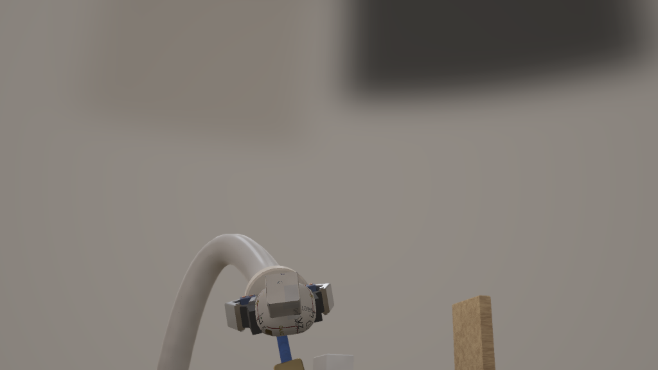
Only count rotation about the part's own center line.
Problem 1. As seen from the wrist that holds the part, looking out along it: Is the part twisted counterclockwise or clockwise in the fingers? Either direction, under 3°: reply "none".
counterclockwise
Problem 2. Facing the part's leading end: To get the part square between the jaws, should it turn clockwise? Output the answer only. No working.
no
